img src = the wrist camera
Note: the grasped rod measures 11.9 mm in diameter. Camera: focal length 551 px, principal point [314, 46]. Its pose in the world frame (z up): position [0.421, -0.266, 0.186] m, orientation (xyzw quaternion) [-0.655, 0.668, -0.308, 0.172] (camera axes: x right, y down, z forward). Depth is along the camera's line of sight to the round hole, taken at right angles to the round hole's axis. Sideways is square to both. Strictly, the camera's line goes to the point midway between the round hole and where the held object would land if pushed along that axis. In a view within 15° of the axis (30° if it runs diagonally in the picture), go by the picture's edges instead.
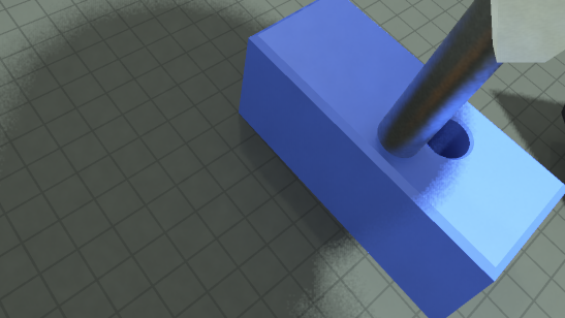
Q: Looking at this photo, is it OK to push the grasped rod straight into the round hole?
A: No. Tilt the grasped rod's top 7° to the left, pivoting on its lower end. Shift the grasped rod 1.0 cm to the right and 1.0 cm away from the viewer. Then guide it straight in.
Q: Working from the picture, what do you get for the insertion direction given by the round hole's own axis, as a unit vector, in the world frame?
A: [0.00, 0.00, -1.00]
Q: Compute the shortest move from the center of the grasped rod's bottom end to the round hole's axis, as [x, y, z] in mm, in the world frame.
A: [1.5, -14.2, 0.0]
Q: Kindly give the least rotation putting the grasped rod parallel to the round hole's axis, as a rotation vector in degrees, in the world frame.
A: [-6, 3, 0]
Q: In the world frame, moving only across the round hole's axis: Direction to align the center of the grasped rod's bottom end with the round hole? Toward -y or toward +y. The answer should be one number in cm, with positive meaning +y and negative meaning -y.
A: -1.4
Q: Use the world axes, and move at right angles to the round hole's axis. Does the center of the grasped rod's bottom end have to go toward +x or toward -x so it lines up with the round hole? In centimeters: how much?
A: +x, 0.2 cm
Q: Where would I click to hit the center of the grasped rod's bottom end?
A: [399, 136]
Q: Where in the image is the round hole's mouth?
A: [448, 135]
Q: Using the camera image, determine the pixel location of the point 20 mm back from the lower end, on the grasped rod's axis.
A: [434, 95]
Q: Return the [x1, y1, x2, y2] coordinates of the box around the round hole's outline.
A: [425, 115, 470, 157]
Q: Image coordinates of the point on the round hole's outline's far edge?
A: [457, 120]
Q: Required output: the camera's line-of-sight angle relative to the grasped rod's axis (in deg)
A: 38°
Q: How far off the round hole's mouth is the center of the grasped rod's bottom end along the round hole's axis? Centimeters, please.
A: 0.2 cm
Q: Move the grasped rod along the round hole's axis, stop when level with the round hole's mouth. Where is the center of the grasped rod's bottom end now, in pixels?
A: [397, 139]
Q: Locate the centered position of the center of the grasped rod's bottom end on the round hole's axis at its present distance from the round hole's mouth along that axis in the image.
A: [450, 132]
